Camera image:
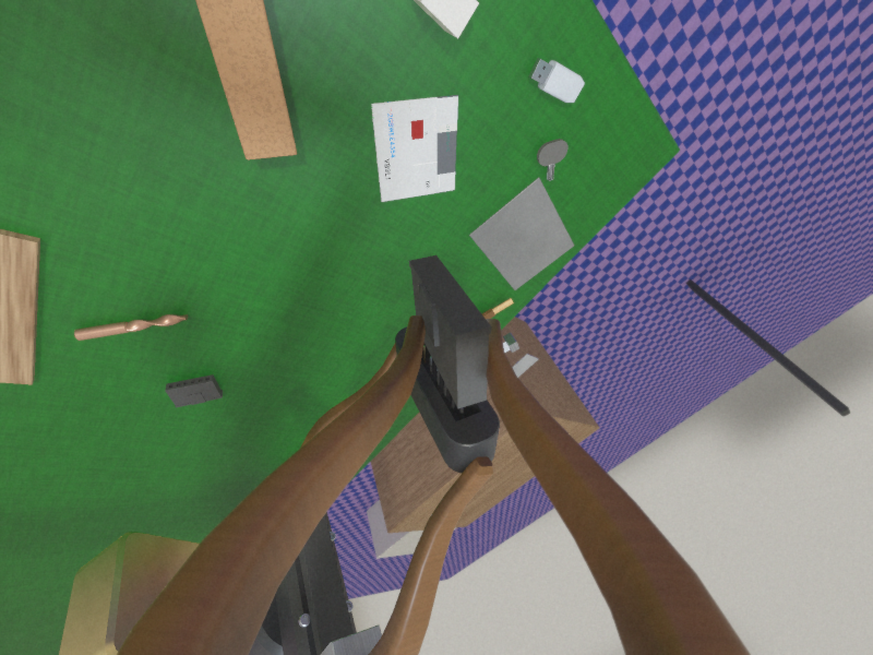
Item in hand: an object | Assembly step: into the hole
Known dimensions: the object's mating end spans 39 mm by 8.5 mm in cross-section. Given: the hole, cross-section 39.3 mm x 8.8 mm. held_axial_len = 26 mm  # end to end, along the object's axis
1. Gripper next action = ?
Tilt the object's rear end 3° right and 5° toward the camera, pivoting on its leading end. Roll it 5° counterclockwise, as seen from its rear end. Shift the object 2.1 mm left and 3.1 mm away from the camera. Then guide it straight in.
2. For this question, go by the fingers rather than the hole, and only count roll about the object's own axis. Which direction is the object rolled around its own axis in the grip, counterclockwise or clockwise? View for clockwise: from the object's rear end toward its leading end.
counterclockwise
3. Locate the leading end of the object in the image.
(448,361)
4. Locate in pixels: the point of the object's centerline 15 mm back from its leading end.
(446,322)
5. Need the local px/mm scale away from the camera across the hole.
2.3
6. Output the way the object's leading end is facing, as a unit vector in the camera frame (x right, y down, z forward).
[0.05, 0.79, 0.61]
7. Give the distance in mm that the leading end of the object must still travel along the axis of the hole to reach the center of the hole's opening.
8.6 mm
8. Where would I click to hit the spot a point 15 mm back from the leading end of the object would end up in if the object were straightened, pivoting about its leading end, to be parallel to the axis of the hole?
(448,325)
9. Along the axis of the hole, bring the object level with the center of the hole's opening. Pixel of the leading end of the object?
(447,379)
